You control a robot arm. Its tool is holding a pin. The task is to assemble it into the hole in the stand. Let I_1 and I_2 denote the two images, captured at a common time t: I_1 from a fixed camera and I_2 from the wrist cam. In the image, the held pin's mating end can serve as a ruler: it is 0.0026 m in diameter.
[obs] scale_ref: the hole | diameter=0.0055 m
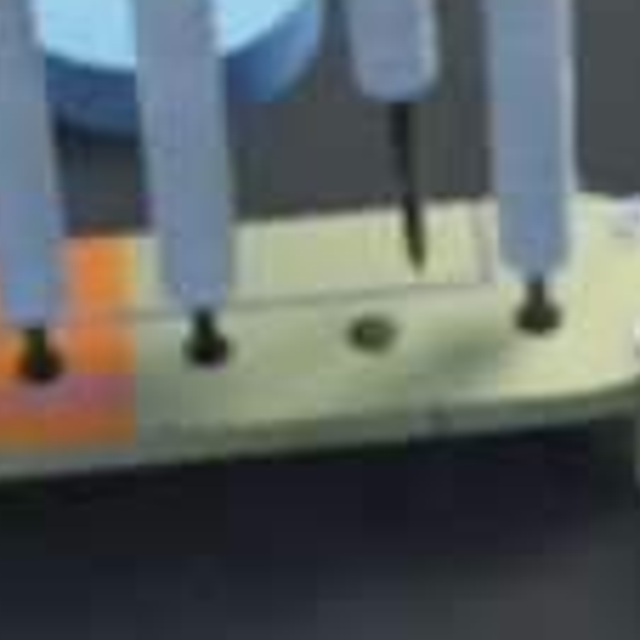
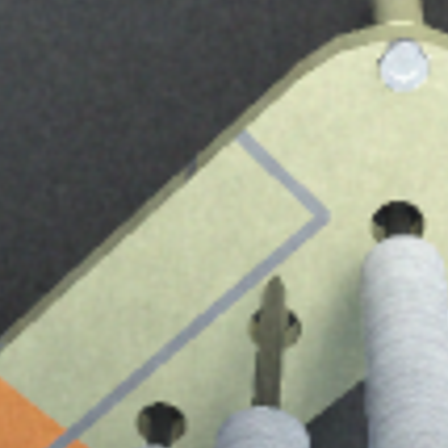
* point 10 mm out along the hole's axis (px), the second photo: [273, 379]
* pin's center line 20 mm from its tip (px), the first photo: [403, 137]
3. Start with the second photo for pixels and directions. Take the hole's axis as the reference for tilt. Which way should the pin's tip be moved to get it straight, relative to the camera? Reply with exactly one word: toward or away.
away
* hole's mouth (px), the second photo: [274, 328]
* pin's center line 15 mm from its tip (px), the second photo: [269, 355]
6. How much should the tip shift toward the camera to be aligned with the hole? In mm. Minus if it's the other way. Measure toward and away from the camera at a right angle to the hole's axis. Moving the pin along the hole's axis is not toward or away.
-7.6
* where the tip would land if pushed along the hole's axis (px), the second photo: [276, 263]
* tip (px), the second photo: [276, 274]
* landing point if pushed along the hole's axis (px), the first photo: [420, 292]
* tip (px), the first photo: [419, 275]
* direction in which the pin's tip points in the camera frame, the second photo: [0.00, -0.62, 0.78]
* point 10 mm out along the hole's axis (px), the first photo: [368, 265]
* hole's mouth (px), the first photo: [372, 333]
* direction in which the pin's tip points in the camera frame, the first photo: [0.07, 0.76, 0.64]
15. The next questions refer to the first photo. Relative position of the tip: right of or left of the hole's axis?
right
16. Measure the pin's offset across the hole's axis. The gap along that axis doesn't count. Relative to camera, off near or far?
Far
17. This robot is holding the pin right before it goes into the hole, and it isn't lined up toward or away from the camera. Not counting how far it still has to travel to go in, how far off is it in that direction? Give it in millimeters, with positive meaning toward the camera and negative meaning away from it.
-5.6 mm
